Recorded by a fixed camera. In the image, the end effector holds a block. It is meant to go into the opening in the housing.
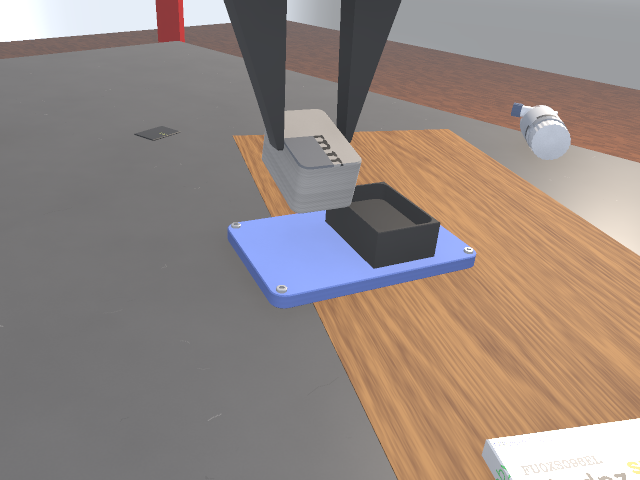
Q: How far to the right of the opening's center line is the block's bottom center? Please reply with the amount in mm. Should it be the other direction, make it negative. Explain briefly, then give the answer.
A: Bottom at (304, 180), opening at (381, 204)
Gap along the axis ≈ 11.1 mm
Pushed straight in, it lands at (303, 198)
Its miss has a component of 77.7 px to the left
Scale that way ≈ 1.76 px/mm
Offset = 77.7 / 1.76 = 44.1 mm
Answer: -44.1
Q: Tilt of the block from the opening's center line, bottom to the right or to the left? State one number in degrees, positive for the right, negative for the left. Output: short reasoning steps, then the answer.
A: Bottom at (304, 180)
20 mm back along its center line: (310, 150)
If it were straight, that would be at (306, 146)
The difference has a component of 4.3 px to the right
At about 1.85 px/mm, that's 4.3 / 1.85 = 2.3 mm
Its rear end leans asin(2.3 / 20) = 7° that way, so its bottom points to the left
Answer: -7
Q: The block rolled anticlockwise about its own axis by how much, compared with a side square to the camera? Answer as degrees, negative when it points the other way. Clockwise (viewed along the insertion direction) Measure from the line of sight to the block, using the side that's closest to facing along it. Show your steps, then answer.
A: Across its bottom, its midline runs from (276, 184) to (331, 177)
Square to the camera, that would run from (275, 175) to (334, 186)
So it's rolled about 28° anticlockwise
Answer: 28
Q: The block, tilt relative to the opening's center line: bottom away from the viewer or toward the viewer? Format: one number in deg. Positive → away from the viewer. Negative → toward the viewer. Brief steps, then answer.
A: If it were straight, the block would be seen about 67° from end-on
It's seen about 55° from end-on
Its rear end leans 67 - 55 = 12° toward the viewer, so its bottom points away from the viewer
Answer: 12
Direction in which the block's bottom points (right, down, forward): [-0.16, 0.74, 0.65]
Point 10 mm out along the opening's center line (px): (383, 188)
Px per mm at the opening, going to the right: 1.8
